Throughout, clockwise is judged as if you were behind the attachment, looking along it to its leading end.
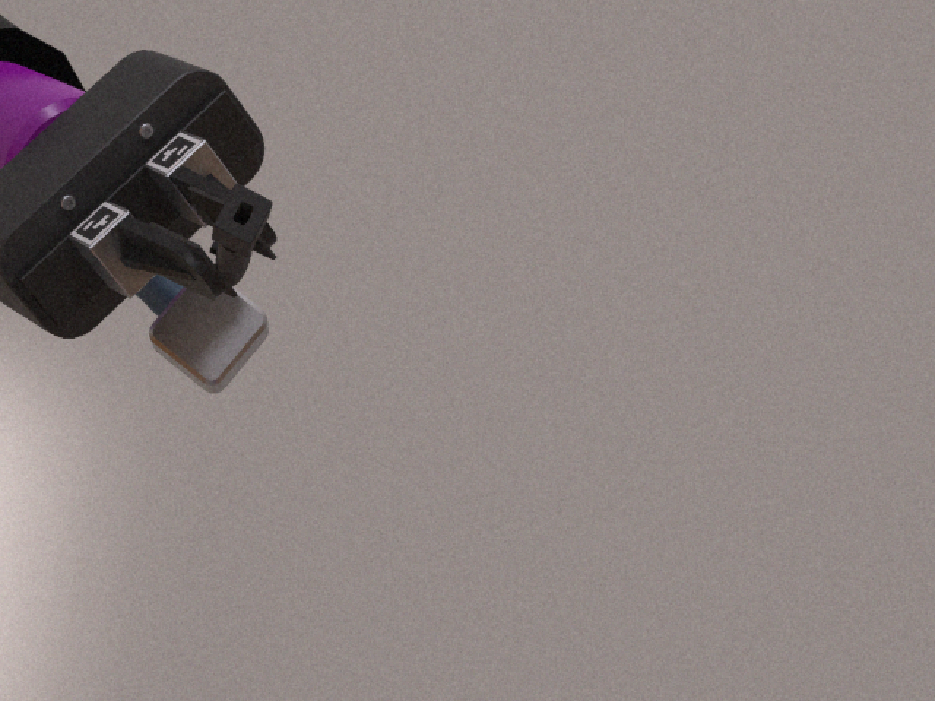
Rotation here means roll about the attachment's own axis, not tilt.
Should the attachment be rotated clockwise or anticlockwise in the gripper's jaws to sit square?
Anticlockwise

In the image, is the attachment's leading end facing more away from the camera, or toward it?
Toward
